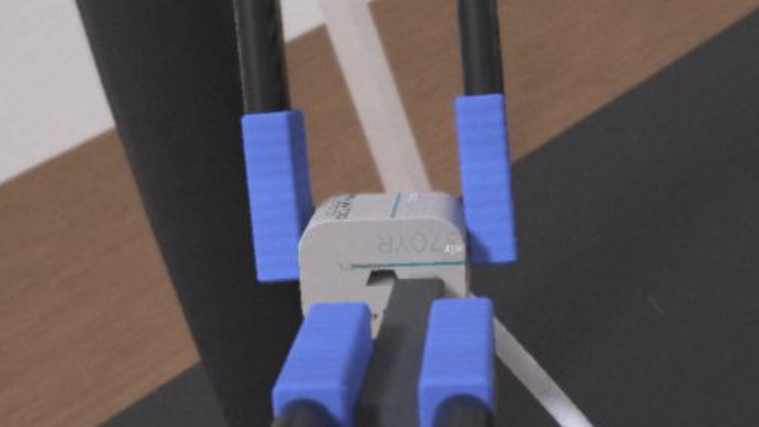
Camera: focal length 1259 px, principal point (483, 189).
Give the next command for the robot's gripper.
Swing the held part's tail end 2.2° away from the camera, pivoting on its tip. Shift the held part 0.0060 m left and 0.0016 m away from the camera. Then guide it straight in.
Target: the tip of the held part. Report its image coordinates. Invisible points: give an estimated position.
(421, 279)
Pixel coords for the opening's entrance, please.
(382, 277)
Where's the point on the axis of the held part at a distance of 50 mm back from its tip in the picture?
(393, 396)
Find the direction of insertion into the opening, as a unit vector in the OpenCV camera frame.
[0.01, -0.25, 0.97]
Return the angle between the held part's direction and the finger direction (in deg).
2.4°
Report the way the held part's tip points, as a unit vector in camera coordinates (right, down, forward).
[0.02, -0.21, 0.98]
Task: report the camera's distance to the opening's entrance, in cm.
19.9 cm
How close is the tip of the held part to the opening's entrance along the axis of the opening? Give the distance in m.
0.0010 m
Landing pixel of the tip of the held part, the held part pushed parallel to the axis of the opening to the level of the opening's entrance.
(422, 277)
